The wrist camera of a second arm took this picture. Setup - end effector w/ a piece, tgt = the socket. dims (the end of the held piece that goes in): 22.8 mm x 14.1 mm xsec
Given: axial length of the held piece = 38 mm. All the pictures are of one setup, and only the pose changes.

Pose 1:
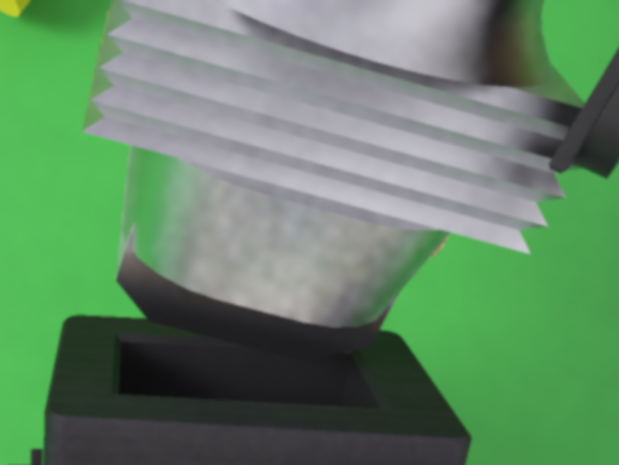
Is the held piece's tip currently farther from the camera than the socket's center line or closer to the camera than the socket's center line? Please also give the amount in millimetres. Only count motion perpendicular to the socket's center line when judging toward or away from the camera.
1 mm farther
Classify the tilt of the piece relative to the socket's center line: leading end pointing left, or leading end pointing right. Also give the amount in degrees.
14° left
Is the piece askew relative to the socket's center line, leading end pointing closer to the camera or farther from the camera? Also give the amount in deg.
12° farther
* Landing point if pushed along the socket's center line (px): [218, 361]

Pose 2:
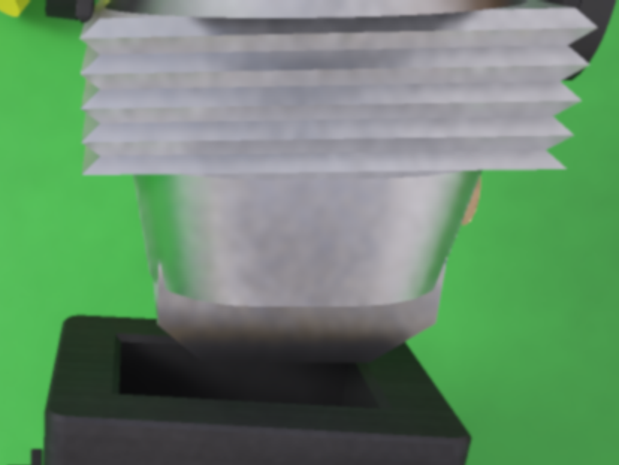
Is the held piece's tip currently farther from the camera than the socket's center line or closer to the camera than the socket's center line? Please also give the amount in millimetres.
1 mm closer
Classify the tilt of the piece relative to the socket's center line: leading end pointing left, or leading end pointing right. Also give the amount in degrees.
2° right
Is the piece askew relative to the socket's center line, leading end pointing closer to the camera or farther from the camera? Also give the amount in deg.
2° farther
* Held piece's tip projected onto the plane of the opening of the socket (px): [273, 376]

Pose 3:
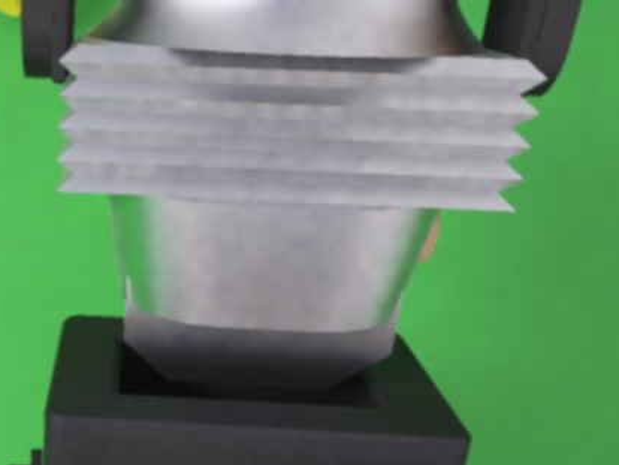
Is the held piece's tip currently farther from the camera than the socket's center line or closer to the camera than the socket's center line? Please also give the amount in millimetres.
0 mm
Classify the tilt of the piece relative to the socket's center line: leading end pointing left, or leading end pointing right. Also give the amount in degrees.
0°
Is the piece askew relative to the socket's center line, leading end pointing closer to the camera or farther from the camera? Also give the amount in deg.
0°
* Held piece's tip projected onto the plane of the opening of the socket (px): [242, 368]

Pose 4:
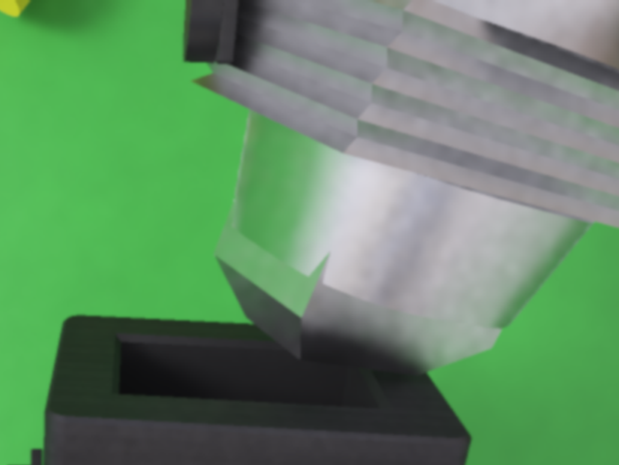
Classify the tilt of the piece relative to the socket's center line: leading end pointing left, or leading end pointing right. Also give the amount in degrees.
15° left
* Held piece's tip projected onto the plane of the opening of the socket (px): [327, 371]

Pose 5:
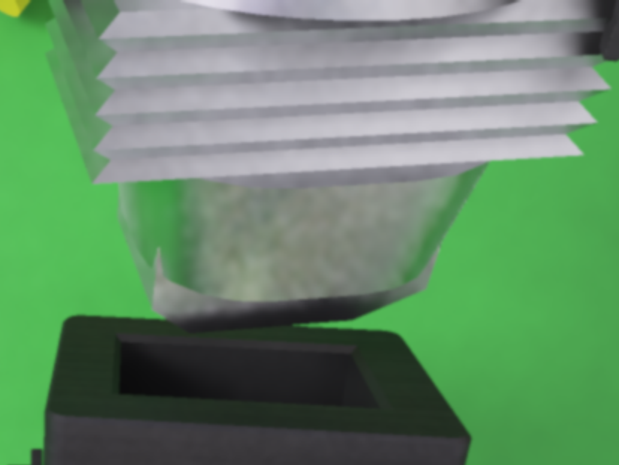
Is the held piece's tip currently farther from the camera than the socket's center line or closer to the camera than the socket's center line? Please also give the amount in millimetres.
3 mm closer
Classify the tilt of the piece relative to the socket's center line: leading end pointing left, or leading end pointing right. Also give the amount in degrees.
3° left
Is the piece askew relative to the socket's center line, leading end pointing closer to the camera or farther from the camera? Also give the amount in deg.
17° farther
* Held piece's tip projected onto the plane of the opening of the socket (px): [245, 380]

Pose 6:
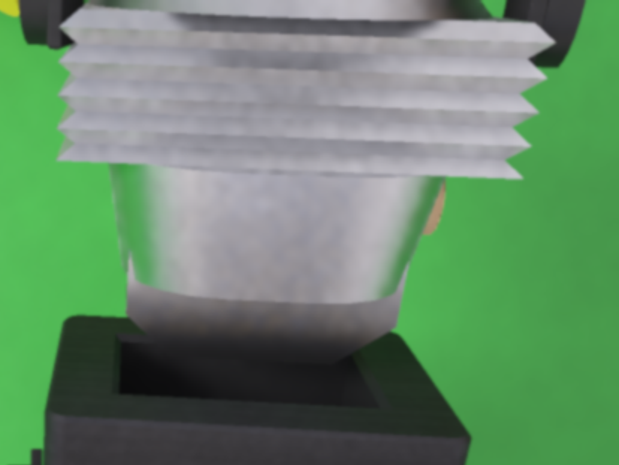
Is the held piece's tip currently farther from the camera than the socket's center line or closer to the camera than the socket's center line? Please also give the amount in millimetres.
0 mm
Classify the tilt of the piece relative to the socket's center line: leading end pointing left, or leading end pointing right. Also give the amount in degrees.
0°
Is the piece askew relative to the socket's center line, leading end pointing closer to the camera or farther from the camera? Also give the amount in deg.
0°
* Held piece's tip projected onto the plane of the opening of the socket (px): [242, 368]

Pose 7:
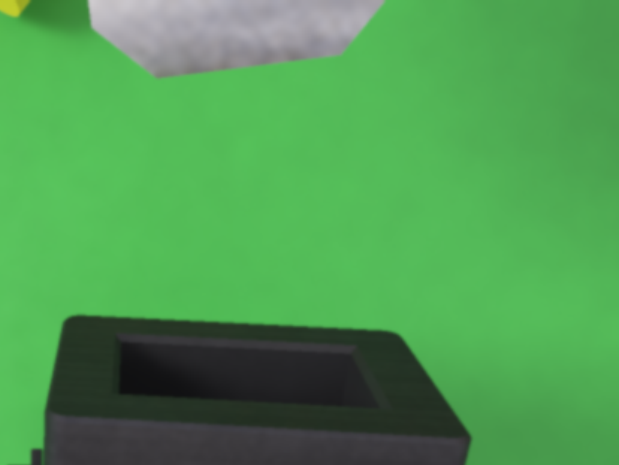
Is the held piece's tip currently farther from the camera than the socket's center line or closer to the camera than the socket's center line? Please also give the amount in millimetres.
0 mm
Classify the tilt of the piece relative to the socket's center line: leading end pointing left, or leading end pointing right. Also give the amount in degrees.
10° right
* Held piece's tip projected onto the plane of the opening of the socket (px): [218, 364]

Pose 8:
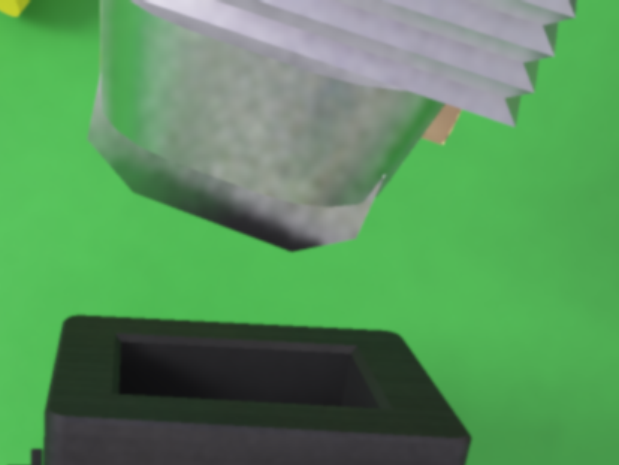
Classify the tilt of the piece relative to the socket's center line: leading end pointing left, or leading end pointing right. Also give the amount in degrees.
12° left
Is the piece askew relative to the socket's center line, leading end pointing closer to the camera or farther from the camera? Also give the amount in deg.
18° farther
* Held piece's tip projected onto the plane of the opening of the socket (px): [207, 367]
